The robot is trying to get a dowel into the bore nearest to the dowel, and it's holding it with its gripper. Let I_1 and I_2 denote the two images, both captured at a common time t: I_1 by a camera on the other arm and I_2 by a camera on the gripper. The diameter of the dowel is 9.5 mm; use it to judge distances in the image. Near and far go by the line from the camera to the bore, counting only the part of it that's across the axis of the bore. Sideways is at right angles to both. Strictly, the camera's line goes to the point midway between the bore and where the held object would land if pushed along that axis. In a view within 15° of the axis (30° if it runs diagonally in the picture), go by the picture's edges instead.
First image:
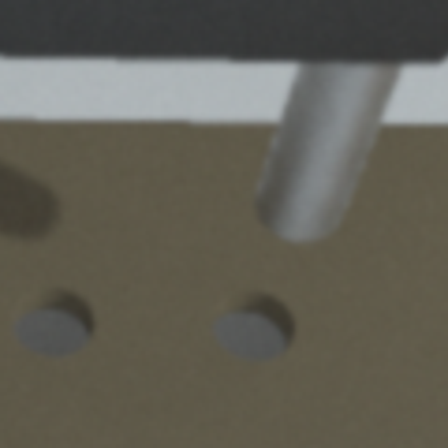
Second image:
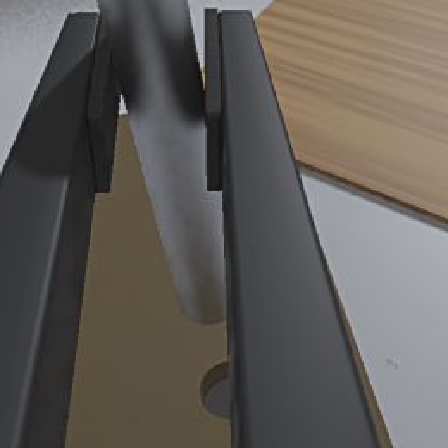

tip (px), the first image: [298, 205]
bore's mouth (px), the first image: [253, 325]
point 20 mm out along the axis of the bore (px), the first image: [289, 228]
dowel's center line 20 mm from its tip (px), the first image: [344, 81]
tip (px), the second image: [210, 296]
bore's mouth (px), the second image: [230, 388]
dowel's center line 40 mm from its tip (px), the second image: [161, 83]
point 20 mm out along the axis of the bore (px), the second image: [214, 314]
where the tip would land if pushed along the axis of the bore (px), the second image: [230, 388]
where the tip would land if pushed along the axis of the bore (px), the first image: [253, 325]
